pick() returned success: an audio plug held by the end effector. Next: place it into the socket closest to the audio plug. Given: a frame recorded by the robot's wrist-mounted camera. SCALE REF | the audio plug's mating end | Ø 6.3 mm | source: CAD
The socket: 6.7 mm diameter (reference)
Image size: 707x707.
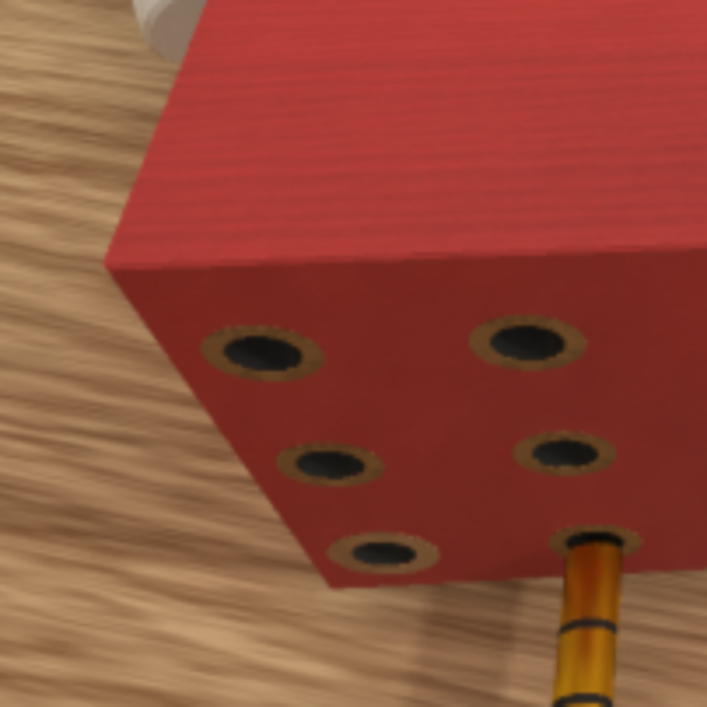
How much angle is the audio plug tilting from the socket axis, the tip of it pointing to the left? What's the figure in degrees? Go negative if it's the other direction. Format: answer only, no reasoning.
+1
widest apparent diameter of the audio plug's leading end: 40 px
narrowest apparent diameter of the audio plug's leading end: 18 px

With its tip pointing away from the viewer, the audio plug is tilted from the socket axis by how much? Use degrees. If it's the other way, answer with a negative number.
+4
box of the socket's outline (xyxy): [564, 530, 625, 554]

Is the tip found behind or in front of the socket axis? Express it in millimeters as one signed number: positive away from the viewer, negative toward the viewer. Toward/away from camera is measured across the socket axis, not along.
+1

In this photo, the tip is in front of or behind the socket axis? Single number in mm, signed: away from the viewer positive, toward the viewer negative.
+1
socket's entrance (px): (595, 542)

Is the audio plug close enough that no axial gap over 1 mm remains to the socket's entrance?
yes
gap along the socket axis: 0 mm
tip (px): (595, 548)
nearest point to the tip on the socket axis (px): (594, 545)
